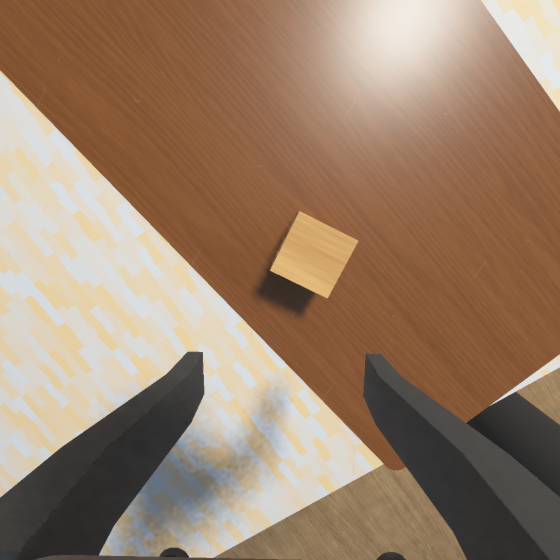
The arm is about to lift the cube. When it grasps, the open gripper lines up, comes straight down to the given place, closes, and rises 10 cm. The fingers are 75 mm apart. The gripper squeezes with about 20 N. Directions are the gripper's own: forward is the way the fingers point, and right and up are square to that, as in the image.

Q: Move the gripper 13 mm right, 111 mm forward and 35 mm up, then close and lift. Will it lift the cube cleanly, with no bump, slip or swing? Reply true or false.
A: true
